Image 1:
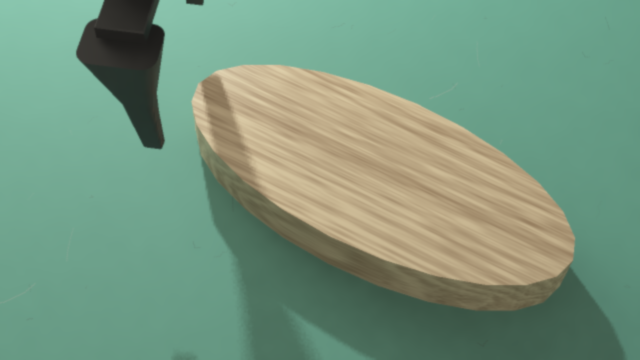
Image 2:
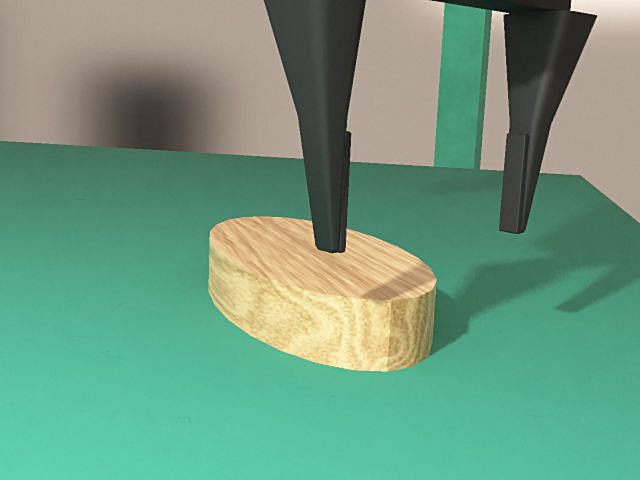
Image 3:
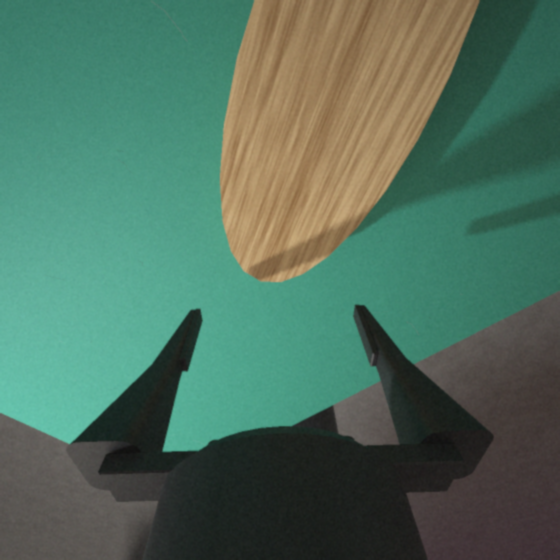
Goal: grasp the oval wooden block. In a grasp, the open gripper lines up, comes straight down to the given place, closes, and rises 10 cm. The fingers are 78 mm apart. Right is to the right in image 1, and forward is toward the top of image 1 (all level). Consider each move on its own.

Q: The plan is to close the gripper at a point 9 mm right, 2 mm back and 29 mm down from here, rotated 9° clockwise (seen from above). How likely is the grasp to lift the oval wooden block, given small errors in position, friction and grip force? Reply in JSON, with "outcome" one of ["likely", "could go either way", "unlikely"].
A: {"outcome": "unlikely"}

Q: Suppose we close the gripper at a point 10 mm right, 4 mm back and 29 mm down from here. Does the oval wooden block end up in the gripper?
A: No.

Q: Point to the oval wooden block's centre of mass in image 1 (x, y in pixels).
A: (373, 181)

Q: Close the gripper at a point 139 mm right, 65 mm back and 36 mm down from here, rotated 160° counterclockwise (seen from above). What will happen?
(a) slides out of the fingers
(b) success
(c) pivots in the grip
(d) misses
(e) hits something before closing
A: b

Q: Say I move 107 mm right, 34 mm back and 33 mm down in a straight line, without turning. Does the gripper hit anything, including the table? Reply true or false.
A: true
